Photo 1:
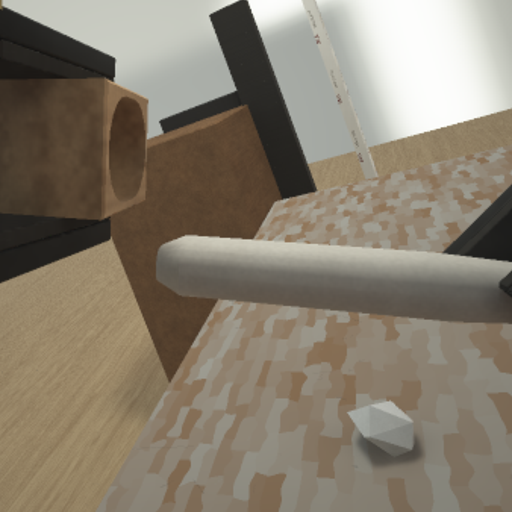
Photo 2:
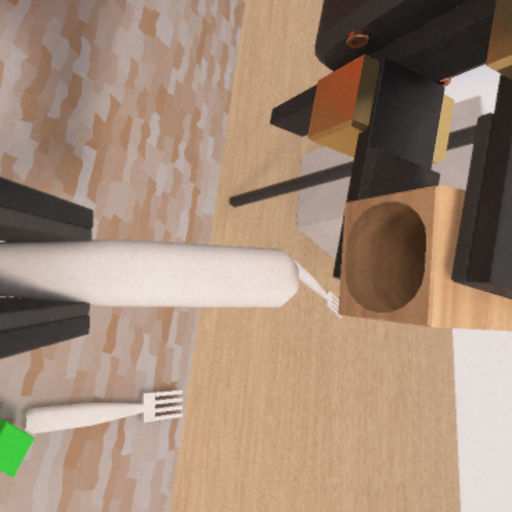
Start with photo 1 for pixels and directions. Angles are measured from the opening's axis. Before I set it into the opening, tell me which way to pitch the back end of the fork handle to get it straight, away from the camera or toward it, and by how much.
Toward the camera by 3°

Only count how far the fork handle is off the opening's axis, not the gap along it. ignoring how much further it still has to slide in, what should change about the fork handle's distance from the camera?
make it closer

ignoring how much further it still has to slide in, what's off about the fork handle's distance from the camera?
it's too far

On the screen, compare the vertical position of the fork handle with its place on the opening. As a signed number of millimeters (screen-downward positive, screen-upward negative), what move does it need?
-18.2 mm

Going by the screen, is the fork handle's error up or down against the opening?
The error is down on the screen.
